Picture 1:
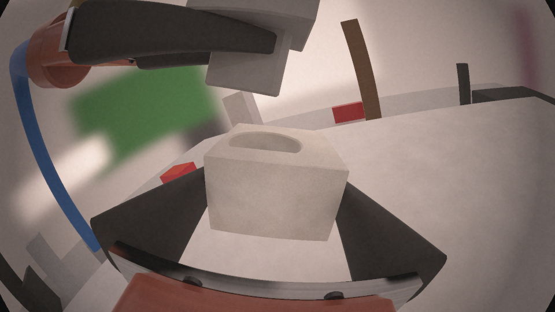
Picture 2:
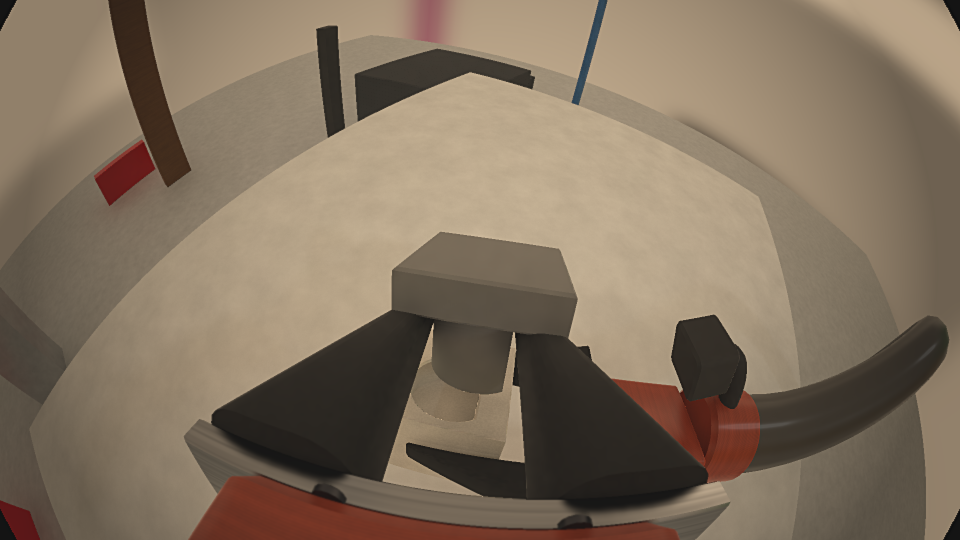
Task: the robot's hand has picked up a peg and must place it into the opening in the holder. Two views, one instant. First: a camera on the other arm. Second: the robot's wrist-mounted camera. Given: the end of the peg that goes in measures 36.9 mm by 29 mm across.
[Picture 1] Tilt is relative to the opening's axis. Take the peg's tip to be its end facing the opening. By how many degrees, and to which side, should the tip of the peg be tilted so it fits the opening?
7° to the right
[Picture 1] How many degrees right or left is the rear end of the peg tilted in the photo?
7° right.
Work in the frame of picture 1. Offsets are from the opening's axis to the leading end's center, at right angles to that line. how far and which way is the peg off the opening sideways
14 mm left
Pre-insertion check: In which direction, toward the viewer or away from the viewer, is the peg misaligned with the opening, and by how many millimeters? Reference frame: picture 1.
Toward the viewer, 8 mm
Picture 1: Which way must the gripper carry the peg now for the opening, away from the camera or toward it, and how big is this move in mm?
Away from the camera, 8 mm.
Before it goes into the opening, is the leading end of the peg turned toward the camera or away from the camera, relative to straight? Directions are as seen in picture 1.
toward
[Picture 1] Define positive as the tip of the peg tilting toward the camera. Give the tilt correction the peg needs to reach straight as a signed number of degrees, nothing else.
-3
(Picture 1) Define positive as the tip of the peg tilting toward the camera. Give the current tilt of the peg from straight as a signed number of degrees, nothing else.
3
